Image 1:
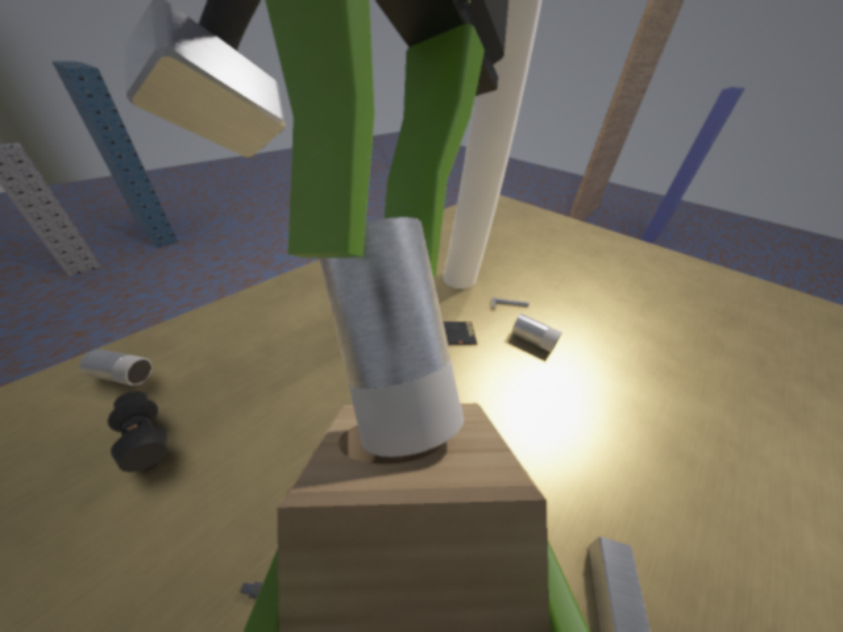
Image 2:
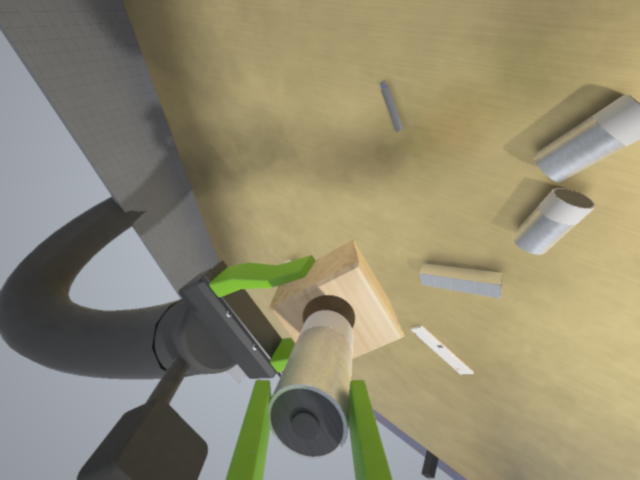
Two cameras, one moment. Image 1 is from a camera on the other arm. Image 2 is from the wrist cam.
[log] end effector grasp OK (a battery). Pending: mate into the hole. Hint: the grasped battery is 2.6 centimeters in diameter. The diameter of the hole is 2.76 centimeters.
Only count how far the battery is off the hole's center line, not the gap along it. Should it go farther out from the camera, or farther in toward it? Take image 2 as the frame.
Farther in toward the camera, 6.8 mm.

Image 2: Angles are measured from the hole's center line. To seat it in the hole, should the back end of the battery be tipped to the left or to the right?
right

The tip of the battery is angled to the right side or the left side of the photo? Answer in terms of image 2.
It is angled to the right side.

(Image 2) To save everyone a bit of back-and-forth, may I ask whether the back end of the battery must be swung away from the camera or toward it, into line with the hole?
Away

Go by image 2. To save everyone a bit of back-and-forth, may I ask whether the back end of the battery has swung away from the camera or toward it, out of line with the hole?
Toward
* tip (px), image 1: [413, 428]
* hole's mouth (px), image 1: [391, 437]
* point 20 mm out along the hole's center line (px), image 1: [390, 361]
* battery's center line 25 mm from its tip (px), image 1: [391, 331]
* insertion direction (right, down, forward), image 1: [0.02, 1.00, 0.00]
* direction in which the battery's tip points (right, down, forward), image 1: [0.22, 0.98, 0.03]
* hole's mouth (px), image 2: [328, 318]
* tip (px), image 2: [327, 333]
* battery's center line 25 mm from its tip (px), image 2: [319, 367]
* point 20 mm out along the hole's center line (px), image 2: [328, 347]
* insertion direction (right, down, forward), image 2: [0.06, -0.28, 0.96]
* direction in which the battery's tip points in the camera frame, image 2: [0.19, -0.13, 0.97]
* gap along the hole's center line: 3.6 mm
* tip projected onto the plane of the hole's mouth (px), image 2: [327, 329]
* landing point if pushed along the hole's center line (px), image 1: [413, 443]
